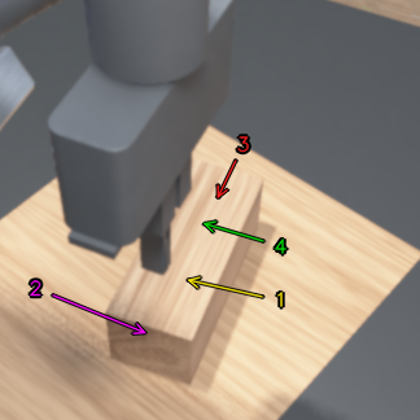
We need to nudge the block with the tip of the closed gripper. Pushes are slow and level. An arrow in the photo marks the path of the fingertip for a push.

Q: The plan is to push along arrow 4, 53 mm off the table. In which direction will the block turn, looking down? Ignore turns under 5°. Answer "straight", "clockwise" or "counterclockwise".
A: counterclockwise
